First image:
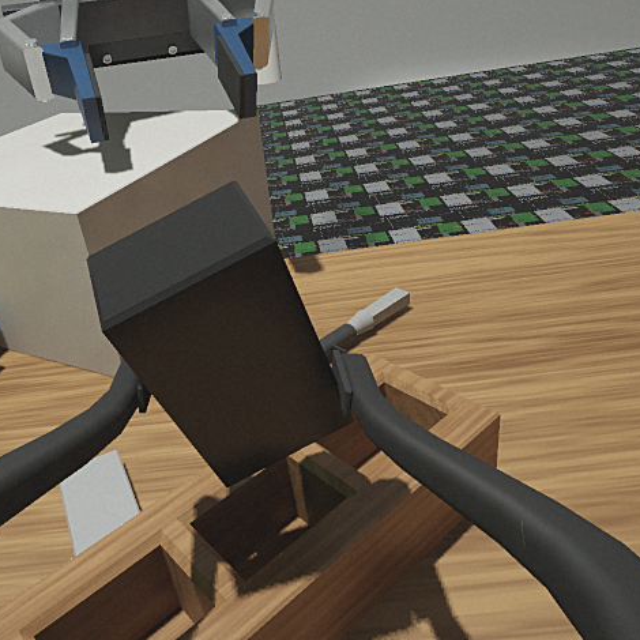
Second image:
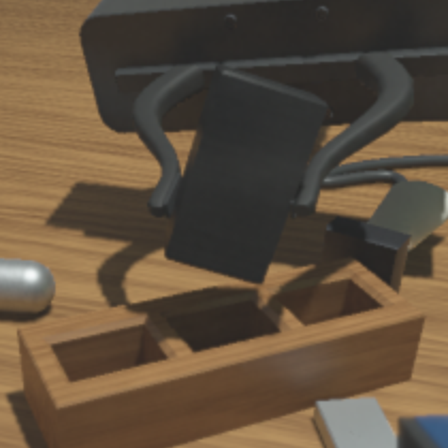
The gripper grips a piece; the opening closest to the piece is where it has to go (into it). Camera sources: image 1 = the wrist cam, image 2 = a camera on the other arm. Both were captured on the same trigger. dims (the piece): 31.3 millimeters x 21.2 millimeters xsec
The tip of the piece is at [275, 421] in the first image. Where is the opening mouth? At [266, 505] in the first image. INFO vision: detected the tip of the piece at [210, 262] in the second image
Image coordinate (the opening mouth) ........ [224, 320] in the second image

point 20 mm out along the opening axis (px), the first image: [255, 443]
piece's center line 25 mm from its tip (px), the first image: [236, 356]
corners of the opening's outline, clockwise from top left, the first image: [187, 518], [284, 448], [346, 491], [244, 575]
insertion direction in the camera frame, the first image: [0.15, 0.86, 0.48]
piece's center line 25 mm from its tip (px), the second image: [236, 186]
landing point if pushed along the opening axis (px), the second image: [207, 323]
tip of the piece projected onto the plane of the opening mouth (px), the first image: [286, 491]
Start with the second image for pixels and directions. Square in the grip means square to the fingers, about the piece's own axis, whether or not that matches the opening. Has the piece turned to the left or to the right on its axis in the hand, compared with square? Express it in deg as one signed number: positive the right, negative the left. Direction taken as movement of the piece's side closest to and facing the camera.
20
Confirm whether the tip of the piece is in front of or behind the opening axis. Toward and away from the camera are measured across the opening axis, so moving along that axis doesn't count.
in front
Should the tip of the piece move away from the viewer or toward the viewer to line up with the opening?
away
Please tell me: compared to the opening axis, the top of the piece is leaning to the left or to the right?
right
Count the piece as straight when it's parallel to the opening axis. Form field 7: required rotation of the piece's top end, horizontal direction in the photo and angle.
Left, 15°
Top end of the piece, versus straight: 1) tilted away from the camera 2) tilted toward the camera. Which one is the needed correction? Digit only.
2
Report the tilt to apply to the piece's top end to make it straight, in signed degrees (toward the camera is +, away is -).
+13°
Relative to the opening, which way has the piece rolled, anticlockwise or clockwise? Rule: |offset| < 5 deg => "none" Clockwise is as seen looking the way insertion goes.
clockwise
